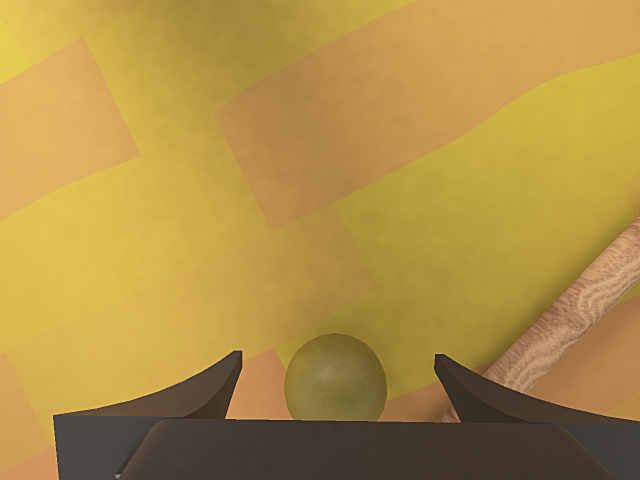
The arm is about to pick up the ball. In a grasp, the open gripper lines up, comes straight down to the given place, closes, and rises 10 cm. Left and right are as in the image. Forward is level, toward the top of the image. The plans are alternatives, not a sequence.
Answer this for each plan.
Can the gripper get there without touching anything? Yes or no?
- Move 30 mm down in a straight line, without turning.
Yes
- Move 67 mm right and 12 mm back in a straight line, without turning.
No
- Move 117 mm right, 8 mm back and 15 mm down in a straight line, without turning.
No
